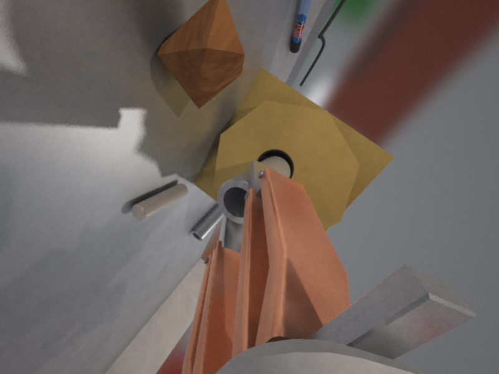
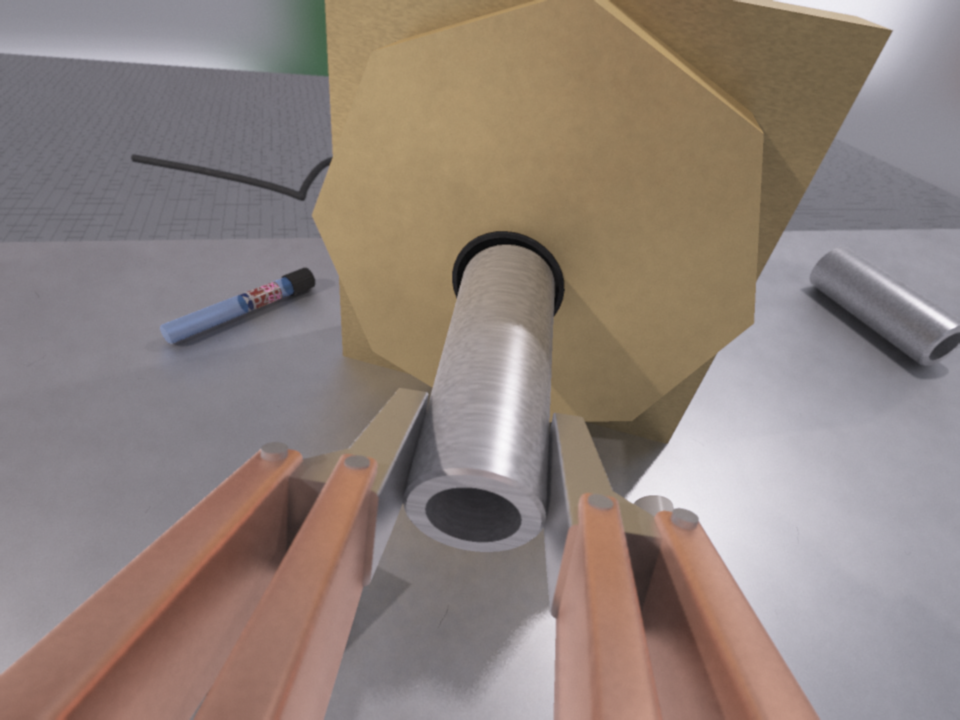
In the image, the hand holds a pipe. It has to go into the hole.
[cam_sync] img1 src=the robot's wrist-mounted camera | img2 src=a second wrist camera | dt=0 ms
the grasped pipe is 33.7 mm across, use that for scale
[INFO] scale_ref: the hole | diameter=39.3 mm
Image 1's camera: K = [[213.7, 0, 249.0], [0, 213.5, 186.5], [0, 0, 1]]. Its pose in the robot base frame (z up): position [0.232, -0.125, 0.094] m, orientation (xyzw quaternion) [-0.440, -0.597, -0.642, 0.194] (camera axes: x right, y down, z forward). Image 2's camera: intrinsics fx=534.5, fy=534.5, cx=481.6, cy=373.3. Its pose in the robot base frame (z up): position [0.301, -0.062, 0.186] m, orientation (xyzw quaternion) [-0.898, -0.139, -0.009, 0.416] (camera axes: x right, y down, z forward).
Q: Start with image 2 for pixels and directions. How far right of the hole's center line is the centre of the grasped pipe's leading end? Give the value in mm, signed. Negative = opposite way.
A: 0.5
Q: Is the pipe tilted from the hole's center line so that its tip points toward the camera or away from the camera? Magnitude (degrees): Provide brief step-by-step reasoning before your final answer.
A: If it were straight, the pipe would be seen about 32° from end-on
It's seen about 33° from end-on
Its tail end leans 33 - 32 = 1° away from the camera, so its tip points toward the camera
=> 1° toward
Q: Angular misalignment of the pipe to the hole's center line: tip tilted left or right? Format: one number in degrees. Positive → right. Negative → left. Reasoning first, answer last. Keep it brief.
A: Tip at (508, 286)
50 mm back along its center line: (494, 379)
If it were straight, that would be at (473, 369)
The difference has a component of 22.8 px right
At about 3.37 px/mm, that's 22.8 / 3.37 = 6.8 mm
Its tail end leans asin(6.8 / 50) = 8° that way, so its tip points left
=> -8
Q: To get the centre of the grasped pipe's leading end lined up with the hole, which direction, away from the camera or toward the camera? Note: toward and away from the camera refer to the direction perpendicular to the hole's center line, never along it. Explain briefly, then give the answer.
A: Image 2: tip at (508, 286), hole at (506, 286)
Image 1: tip at (275, 171), hole at (274, 168)
Let g be the gap along the axis, d the offset away from image 2's camera, and s the offset to the right in image 2
s ≈ 0.5 mm
In image 2 it looks -0.3 mm out along the axis: 0.53 g + 0.85 d = -0.3
In image 1 it looks 3.0 mm across the axis (down is positive): -1.0 d + 0.1 s = 3.0
Solving: g = 4.2 mm, d = -3.0 mm
=> away
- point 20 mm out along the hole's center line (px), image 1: (270, 171)
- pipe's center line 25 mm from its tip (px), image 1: (268, 177)
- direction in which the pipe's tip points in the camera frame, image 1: [0.37, -0.29, 0.88]
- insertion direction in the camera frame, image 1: [0.28, -0.21, 0.94]
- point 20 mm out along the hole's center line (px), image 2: (494, 315)
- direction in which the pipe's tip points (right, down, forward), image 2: [0.12, -0.67, 0.73]
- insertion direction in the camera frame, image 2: [0.24, -0.61, 0.75]
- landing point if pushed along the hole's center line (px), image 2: (510, 281)
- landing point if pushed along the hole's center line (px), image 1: (275, 171)
